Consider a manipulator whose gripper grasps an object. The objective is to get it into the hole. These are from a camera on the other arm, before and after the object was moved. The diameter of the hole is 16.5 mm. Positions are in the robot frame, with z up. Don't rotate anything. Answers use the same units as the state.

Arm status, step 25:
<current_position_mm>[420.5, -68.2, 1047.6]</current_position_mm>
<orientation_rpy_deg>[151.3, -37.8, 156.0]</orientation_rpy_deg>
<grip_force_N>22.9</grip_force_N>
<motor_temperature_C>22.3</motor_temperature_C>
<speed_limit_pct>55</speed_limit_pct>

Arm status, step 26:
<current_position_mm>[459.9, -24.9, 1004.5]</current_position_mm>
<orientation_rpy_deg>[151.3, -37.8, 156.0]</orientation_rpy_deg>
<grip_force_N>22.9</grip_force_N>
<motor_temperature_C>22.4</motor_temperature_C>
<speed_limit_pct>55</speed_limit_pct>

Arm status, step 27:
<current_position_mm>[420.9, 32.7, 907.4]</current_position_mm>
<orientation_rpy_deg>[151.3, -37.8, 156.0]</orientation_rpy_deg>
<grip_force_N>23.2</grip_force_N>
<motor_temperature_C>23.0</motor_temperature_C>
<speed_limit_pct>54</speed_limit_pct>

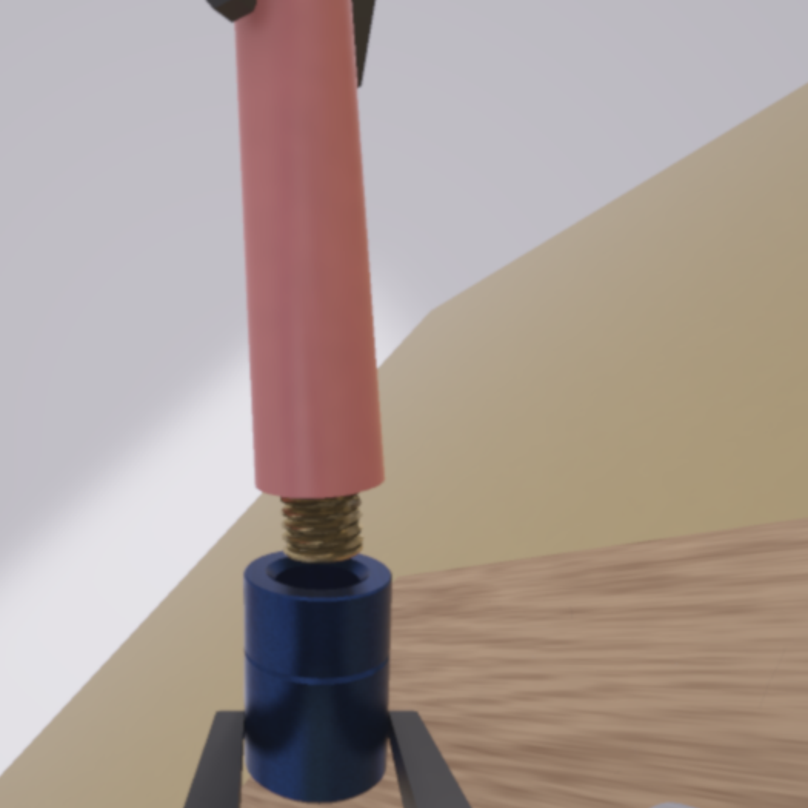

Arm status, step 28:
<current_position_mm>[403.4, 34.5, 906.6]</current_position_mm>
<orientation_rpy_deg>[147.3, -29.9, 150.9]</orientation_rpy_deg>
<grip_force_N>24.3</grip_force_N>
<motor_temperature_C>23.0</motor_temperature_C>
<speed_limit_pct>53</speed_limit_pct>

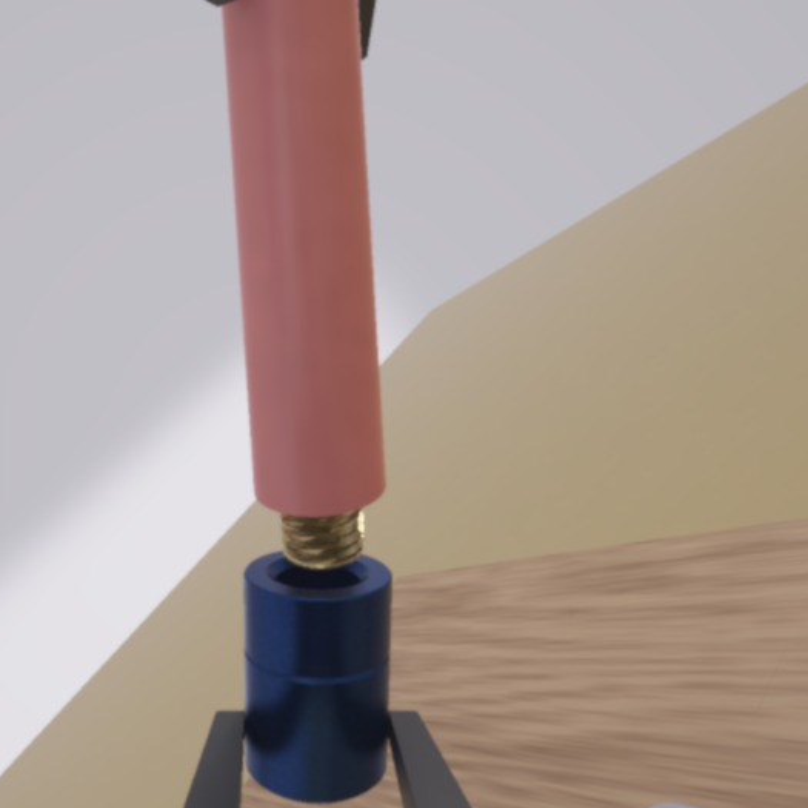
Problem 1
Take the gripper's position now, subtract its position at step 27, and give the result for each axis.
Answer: [-17.5, 1.8, -0.8]
